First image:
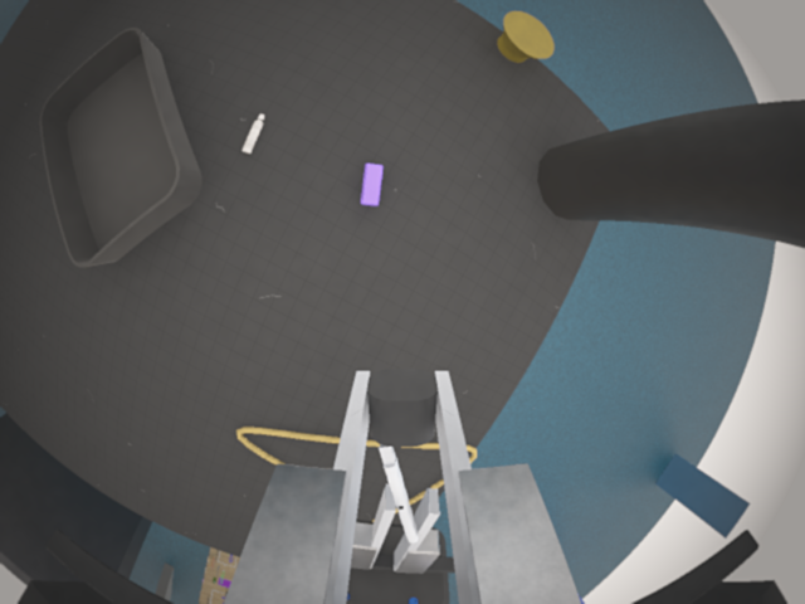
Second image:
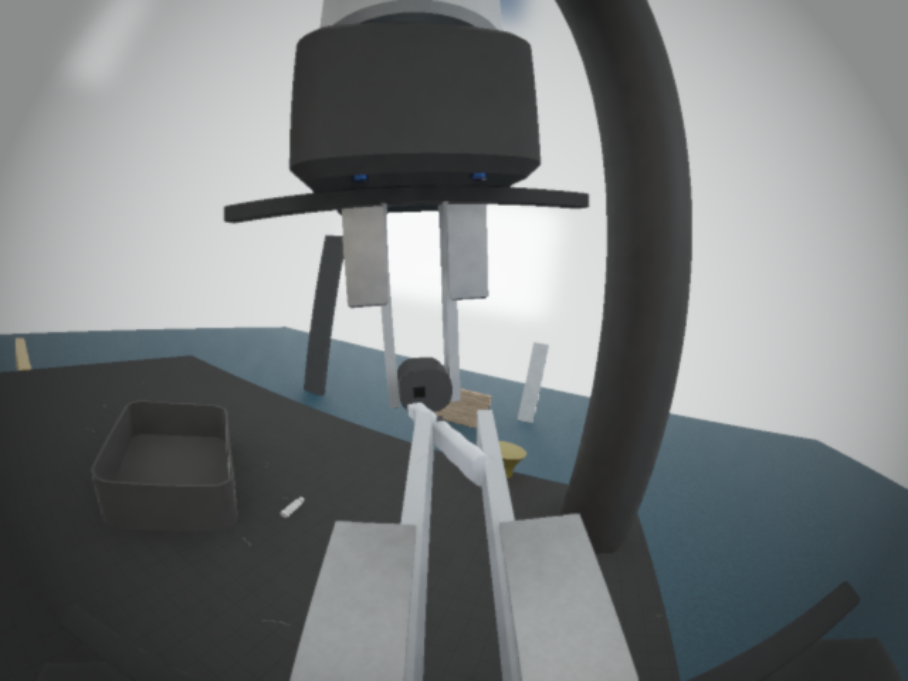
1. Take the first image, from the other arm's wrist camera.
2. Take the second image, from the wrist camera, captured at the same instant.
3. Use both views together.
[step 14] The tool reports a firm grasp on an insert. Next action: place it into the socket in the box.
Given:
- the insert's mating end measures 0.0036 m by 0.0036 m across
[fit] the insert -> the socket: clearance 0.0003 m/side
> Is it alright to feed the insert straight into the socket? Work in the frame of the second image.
No. Tilt the insert's tail end 12 degrees left and 5 degrees to the far side, pivoting on its tip. Shift the insert 0.0034 m right and 0.0017 m to the near side. Then slide it straight in.
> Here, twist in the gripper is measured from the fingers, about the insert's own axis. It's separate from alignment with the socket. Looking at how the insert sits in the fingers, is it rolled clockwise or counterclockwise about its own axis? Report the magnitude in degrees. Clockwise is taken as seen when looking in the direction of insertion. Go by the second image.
Unclear from this view: probably between 5 degrees clockwise and 30 degrees counterclockwise. A closer look or another angle would help.
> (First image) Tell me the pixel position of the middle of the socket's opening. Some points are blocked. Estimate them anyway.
[394, 429]
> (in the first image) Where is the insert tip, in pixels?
[385, 444]
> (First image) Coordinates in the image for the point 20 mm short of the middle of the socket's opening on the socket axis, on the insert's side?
[395, 473]
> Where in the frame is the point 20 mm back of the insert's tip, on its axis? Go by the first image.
[398, 488]
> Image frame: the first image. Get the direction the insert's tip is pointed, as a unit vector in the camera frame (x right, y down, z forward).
[-0.19, -0.97, -0.17]
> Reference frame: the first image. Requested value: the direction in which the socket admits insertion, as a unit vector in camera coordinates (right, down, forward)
[0.00, -0.96, -0.29]
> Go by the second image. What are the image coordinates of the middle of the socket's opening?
[419, 392]
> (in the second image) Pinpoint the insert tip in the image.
[413, 409]
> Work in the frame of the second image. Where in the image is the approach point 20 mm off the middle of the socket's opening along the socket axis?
[426, 416]
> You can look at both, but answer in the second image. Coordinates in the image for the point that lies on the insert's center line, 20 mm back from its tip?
[433, 427]
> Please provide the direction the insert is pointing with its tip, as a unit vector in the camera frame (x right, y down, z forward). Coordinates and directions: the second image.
[-0.38, -0.08, 0.92]
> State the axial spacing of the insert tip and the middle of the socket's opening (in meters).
0.0084
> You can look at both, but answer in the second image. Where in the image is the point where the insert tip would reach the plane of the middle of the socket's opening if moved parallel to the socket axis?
[411, 399]
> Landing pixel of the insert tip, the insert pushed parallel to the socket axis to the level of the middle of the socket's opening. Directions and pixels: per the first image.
[384, 424]
